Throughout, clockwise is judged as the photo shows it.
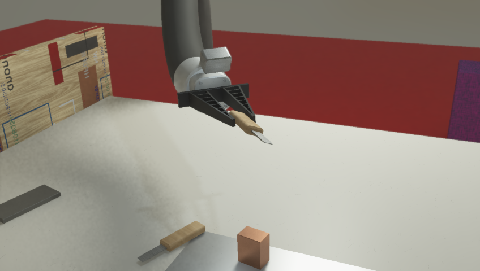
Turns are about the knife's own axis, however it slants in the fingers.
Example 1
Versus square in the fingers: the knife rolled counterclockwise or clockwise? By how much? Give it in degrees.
23 deg clockwise
